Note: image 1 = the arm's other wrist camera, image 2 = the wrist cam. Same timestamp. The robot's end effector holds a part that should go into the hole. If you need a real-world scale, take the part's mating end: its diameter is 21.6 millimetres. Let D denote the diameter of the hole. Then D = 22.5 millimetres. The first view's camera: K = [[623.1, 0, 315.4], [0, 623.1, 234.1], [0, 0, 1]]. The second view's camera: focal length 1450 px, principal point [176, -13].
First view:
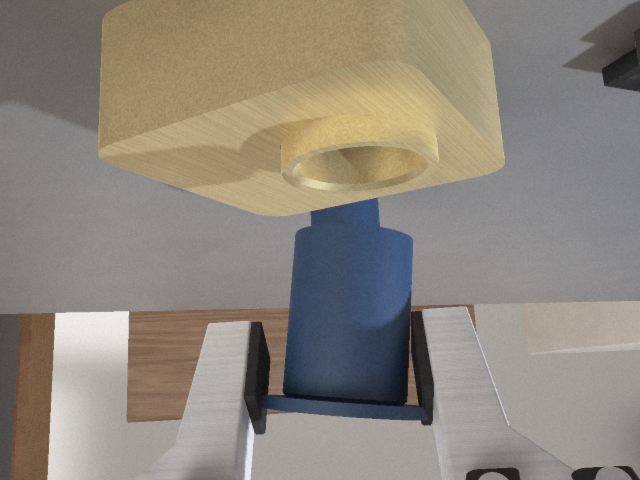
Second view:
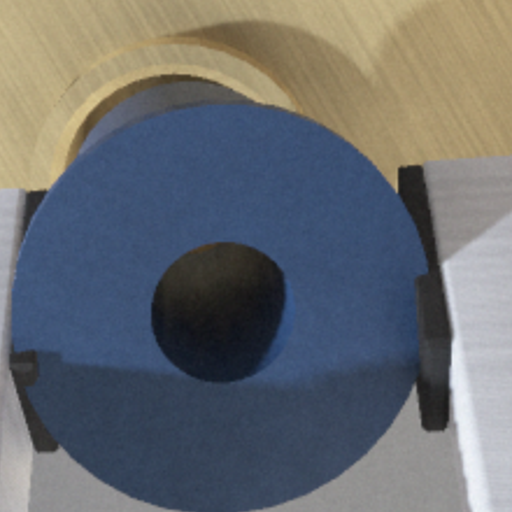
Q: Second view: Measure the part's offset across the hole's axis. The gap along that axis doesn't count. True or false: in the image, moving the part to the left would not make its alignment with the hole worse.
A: True
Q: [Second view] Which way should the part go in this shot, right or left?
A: It should go left.
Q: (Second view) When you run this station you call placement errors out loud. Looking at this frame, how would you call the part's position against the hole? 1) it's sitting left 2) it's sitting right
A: 2
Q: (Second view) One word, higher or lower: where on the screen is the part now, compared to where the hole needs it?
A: higher
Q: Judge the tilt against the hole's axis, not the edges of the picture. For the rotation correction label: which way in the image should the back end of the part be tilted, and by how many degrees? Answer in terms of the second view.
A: Left, 7°
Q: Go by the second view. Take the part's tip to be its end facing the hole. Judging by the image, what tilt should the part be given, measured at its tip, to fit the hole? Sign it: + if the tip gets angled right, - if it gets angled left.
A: 7°
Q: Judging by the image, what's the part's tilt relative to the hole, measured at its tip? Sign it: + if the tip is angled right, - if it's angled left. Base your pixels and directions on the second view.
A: -7°
